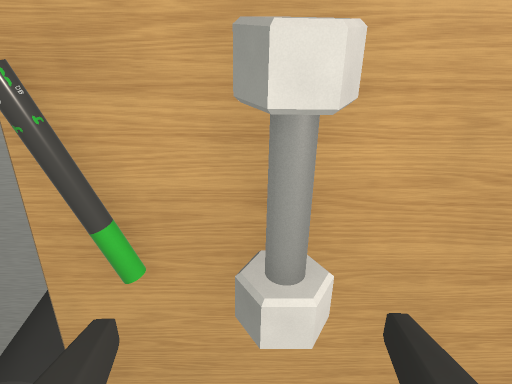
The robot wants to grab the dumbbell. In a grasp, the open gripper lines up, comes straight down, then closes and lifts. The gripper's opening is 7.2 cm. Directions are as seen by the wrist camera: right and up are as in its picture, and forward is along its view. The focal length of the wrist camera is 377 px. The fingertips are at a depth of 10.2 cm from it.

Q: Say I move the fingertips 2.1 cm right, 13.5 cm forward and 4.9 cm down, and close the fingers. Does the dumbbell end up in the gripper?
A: No
